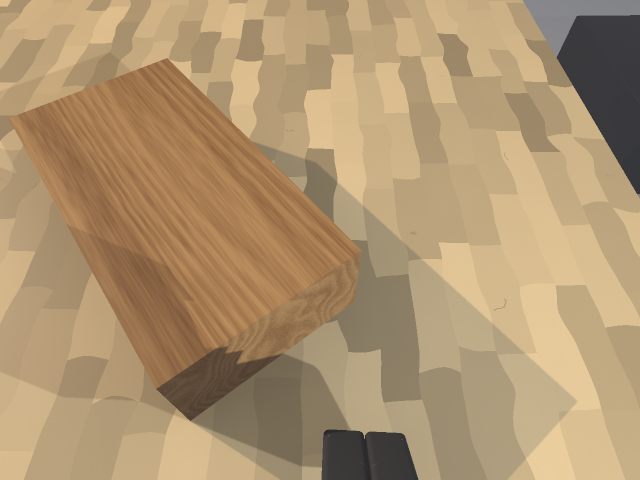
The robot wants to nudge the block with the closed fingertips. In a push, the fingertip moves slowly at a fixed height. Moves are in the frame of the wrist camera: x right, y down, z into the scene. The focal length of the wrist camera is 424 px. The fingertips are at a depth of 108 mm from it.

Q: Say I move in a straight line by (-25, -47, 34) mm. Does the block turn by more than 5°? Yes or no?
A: Yes
